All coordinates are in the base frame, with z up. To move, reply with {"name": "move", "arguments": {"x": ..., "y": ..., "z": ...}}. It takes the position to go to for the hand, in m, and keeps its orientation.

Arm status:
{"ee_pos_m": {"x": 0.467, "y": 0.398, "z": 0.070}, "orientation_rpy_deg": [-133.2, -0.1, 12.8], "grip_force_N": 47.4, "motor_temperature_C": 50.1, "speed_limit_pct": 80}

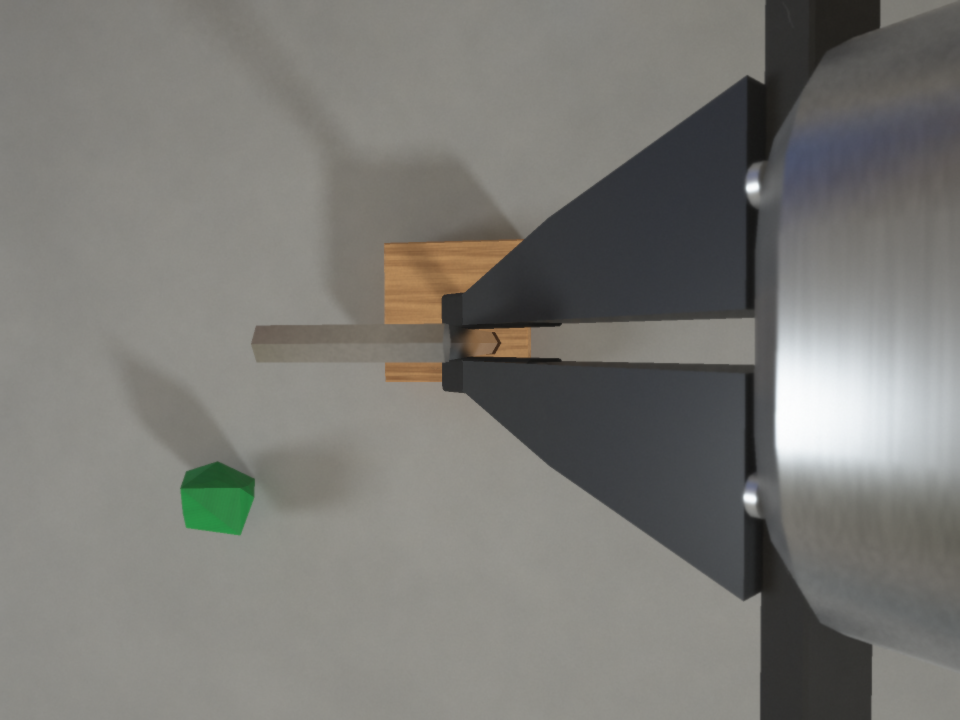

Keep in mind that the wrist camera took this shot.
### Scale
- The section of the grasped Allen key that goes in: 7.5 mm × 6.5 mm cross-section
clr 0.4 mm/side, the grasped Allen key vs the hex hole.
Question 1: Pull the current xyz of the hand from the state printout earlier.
{"x": 0.467, "y": 0.398, "z": 0.070}

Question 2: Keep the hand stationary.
{"name": "move", "arguments": {"x": 0.467, "y": 0.398, "z": 0.070}}
